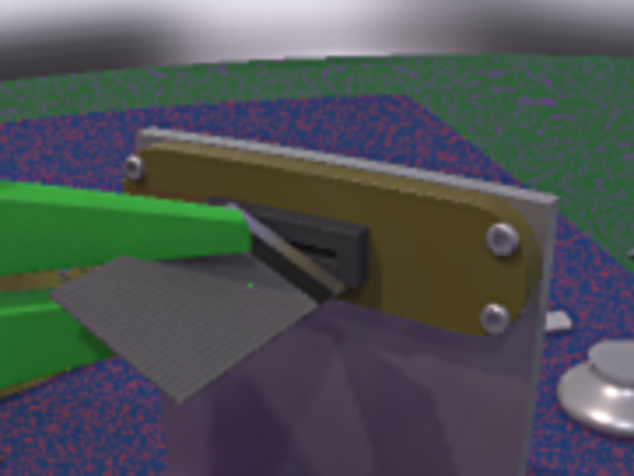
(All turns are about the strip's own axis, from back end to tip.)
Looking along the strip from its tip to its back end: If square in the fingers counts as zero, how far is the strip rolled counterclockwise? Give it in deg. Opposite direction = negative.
27
